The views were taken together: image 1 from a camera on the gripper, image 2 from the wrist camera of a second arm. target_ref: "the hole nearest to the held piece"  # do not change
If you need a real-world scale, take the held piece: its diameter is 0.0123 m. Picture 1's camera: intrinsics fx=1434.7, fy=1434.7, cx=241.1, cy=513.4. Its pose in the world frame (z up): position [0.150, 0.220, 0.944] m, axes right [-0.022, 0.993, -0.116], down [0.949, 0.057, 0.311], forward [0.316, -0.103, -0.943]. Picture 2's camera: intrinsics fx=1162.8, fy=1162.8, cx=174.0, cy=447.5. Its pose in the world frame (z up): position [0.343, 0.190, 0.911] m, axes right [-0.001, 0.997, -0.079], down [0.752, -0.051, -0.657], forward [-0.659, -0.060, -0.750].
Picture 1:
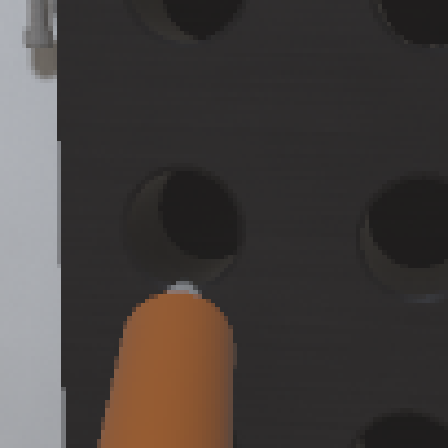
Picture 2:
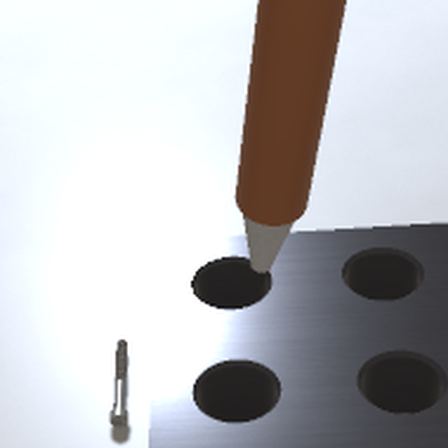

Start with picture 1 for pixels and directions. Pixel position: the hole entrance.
[182, 230]

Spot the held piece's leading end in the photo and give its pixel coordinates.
[184, 282]

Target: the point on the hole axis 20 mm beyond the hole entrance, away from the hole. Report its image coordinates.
[158, 249]

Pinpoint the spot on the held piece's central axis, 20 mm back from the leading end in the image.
[178, 339]

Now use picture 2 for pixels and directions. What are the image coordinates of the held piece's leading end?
[258, 284]

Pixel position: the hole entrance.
[236, 390]

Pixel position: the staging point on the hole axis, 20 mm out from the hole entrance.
[232, 318]

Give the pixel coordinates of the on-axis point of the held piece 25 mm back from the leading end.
[273, 186]

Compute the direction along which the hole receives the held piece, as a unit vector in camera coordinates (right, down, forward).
[0.08, 0.66, 0.75]

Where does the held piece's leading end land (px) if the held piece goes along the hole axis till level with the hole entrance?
[261, 398]

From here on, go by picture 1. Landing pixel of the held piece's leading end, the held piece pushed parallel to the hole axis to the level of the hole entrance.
[217, 249]

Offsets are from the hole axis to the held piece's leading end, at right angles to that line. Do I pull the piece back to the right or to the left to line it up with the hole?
left

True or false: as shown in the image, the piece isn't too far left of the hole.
True

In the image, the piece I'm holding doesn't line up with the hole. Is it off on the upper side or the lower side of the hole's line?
lower

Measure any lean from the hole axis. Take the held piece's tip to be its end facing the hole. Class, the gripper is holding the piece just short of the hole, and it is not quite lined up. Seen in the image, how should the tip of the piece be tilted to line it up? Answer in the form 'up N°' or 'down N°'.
down 9°

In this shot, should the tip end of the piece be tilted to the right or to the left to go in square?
It should be tilted to the right.

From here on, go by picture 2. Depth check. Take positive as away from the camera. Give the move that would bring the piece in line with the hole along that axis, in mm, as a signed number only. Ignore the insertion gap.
+2
